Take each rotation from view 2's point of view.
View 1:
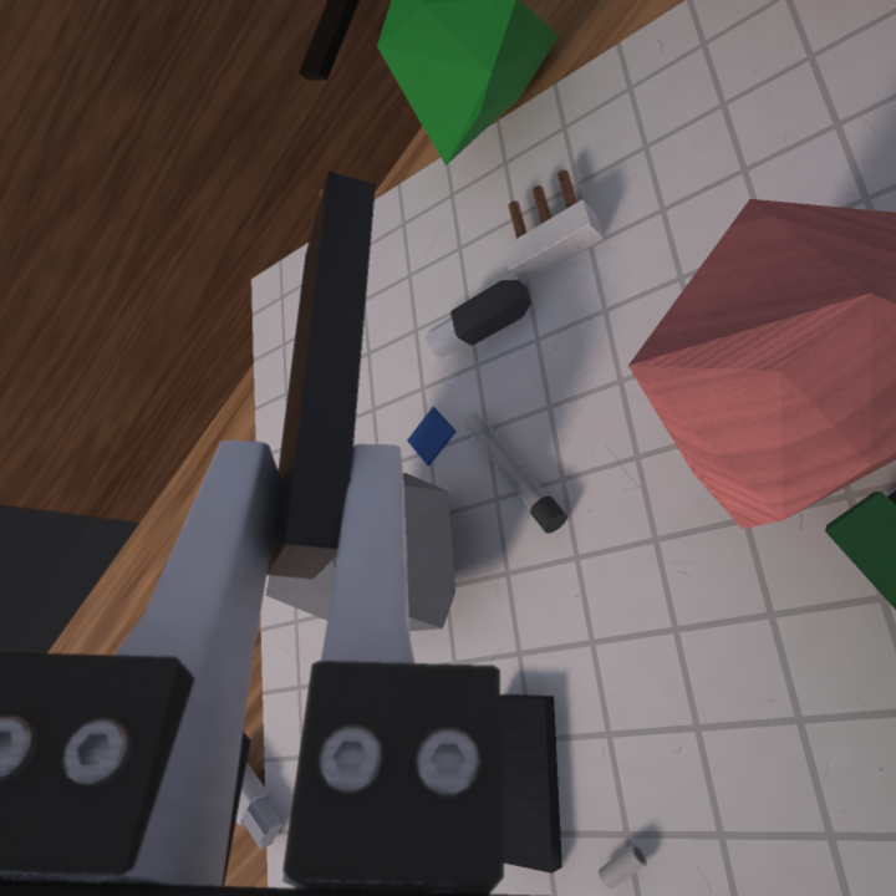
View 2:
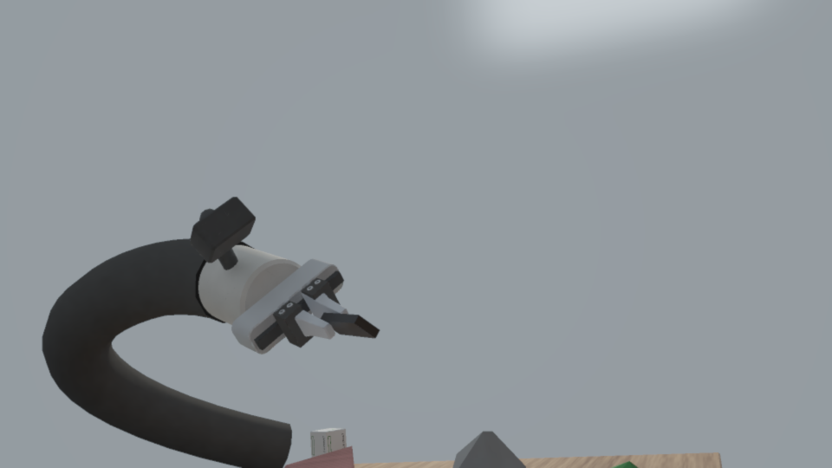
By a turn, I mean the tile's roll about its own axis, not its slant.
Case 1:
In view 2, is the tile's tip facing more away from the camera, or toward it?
toward
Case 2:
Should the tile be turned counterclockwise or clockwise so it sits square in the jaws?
clockwise
